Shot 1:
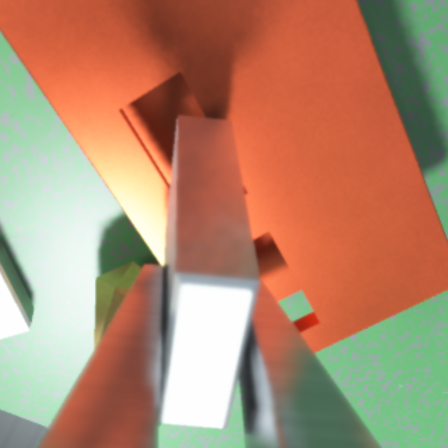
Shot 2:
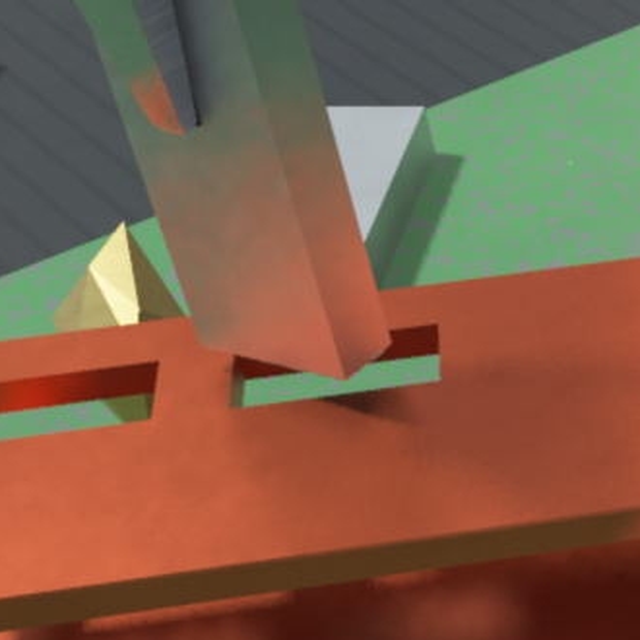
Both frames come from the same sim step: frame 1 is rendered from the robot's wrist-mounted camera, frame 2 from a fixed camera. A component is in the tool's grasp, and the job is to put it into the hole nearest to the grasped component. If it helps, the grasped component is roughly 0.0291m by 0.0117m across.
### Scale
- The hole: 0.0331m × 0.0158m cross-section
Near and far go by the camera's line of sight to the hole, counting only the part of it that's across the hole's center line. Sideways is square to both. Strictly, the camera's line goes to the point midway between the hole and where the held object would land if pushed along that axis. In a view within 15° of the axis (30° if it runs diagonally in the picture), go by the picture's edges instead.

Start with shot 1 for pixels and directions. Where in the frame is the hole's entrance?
(185, 153)

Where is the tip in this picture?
(196, 177)

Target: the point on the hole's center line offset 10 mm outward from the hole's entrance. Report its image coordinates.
(190, 169)

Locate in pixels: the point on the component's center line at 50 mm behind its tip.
(201, 304)

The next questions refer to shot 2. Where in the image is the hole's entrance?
(335, 365)

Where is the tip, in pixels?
(298, 351)

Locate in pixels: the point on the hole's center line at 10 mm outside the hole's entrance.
(319, 313)

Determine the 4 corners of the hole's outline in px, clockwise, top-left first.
(234, 350), (438, 323), (439, 380), (228, 409)

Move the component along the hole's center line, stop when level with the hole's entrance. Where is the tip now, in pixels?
(303, 367)

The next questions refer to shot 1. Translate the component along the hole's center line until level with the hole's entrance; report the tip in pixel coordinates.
(194, 172)

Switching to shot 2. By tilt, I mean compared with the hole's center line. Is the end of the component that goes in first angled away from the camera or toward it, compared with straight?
toward

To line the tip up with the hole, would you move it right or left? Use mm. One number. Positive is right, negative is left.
+4.9

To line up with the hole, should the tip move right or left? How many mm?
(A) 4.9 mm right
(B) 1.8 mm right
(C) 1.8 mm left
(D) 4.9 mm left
A

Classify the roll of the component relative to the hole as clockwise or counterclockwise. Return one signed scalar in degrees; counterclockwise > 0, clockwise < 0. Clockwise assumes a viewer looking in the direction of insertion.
-36

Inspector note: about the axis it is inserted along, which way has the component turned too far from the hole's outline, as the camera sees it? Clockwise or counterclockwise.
clockwise

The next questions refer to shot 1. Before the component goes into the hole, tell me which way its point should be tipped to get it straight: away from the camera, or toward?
Away

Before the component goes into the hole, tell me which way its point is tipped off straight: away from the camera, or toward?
Toward

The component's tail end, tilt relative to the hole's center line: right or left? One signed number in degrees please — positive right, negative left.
-5

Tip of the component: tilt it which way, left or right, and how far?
5° to the left
